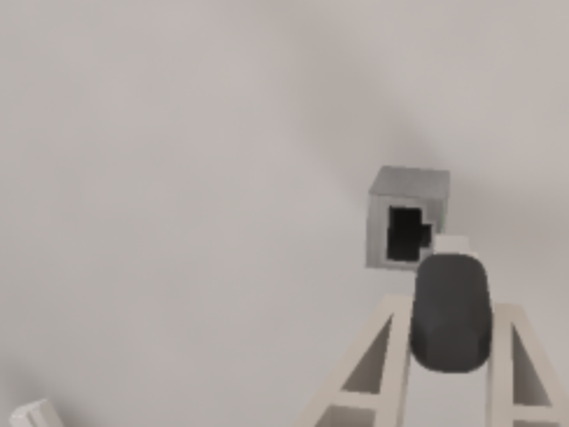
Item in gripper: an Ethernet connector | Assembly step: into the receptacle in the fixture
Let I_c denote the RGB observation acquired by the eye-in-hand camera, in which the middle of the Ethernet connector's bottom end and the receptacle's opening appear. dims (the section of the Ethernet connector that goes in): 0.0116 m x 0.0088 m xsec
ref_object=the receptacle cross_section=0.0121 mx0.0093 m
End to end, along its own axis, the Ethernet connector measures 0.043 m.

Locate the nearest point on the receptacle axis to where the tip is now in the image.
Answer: (400, 244)

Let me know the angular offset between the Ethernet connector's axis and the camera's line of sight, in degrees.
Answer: 19 degrees

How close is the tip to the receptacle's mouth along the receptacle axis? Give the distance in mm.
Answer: 7.2 mm

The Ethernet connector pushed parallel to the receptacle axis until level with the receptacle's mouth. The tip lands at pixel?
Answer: (451, 251)

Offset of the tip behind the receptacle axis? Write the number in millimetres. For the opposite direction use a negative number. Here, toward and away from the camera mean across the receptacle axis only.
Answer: +1.5

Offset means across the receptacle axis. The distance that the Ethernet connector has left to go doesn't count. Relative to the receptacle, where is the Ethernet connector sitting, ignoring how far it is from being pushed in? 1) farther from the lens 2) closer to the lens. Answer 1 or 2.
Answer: 1

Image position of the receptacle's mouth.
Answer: (404, 234)

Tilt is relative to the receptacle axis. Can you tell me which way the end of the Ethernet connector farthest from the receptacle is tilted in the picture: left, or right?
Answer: Right

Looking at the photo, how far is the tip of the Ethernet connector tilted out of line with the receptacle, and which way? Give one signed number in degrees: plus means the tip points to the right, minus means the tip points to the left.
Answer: -3°

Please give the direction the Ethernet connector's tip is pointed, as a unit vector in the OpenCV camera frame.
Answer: [-0.01, -0.11, 0.99]

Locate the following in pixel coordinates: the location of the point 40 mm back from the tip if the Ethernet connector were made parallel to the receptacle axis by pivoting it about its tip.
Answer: (439, 339)

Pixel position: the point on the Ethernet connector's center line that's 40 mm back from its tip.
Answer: (452, 341)
